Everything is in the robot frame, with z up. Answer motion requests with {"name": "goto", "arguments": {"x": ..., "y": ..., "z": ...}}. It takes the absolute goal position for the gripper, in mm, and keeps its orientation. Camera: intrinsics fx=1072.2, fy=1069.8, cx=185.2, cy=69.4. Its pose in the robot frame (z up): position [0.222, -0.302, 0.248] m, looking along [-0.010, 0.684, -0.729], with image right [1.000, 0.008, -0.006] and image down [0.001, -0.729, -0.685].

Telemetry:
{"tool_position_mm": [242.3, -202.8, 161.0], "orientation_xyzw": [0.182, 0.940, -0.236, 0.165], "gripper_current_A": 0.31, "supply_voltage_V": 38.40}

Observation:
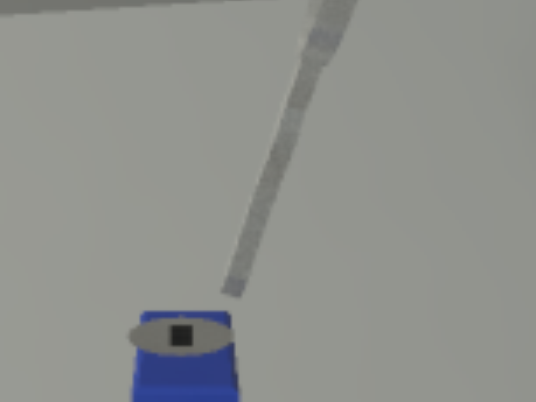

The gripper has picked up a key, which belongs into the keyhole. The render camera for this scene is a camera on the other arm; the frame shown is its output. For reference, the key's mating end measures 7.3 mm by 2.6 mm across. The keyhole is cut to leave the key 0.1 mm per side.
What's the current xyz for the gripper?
[242.3, -202.8, 161.0]

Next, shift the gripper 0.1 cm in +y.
{"name": "goto", "arguments": {"x": 242.3, "y": -201.8, "z": 161.0}}
